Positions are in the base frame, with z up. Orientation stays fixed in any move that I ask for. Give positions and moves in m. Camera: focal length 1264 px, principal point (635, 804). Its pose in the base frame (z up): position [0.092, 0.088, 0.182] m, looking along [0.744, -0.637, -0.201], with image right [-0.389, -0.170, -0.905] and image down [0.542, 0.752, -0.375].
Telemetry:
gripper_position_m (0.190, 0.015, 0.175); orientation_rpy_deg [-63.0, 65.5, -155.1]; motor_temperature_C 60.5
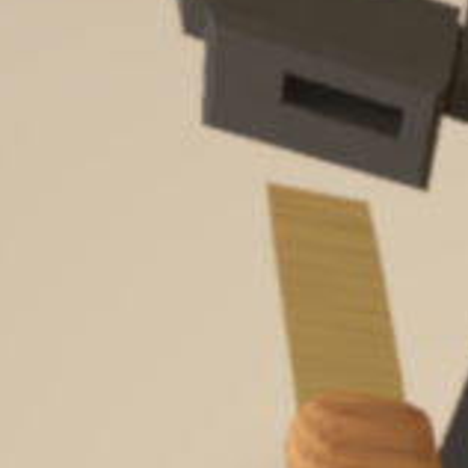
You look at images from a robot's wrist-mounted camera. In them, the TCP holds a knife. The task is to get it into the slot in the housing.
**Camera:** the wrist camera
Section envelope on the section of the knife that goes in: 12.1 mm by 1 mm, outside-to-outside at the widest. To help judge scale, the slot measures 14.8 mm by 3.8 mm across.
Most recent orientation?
[-63.0, 65.5, -155.1]
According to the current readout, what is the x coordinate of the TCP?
0.190
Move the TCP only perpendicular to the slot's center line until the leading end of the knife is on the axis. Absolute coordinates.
(0.192, 0.015, 0.175)
